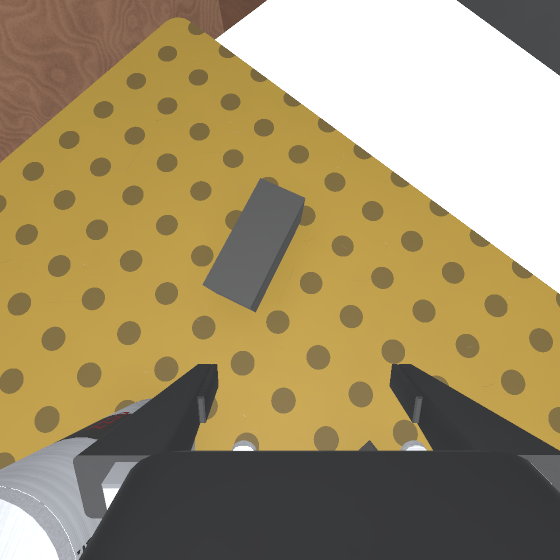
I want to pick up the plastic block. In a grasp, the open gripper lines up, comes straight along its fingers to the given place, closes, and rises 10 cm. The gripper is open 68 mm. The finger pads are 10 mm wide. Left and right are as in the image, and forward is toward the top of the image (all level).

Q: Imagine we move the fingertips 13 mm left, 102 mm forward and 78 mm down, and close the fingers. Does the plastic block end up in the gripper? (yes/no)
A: yes

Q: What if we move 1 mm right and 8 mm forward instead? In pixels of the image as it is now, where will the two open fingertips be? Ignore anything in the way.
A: (220, 353) and (389, 353)

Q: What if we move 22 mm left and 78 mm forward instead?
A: (177, 191) and (329, 191)

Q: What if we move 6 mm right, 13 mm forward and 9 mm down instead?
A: (238, 340) and (394, 340)

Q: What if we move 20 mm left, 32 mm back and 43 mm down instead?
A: (196, 425) and (325, 425)

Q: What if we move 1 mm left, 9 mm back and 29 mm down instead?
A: (228, 385) and (366, 385)

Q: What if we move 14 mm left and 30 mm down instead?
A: (203, 365) and (338, 365)

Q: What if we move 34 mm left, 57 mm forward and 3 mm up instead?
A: (140, 233) and (301, 234)
